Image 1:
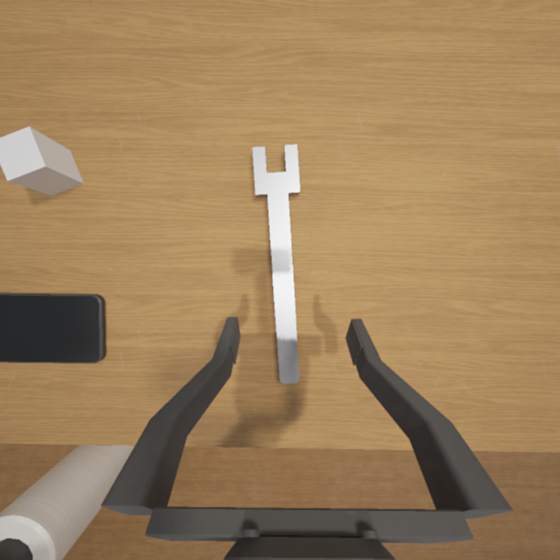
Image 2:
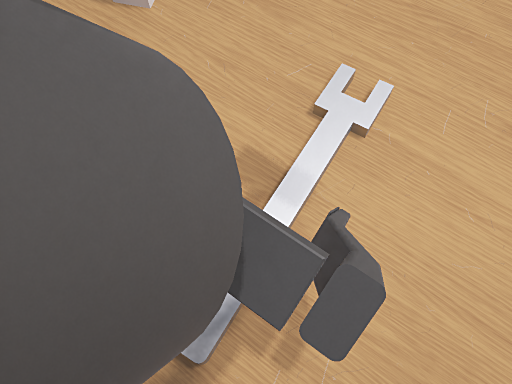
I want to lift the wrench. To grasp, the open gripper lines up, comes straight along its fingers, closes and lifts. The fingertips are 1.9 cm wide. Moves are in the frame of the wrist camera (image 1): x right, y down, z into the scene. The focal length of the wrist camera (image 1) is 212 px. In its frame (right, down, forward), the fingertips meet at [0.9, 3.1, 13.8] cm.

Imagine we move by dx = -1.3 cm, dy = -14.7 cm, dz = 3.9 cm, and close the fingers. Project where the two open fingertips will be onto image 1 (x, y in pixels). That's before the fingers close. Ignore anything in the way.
[232, 141] and [317, 142]

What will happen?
The fingers miss it, and close on air.
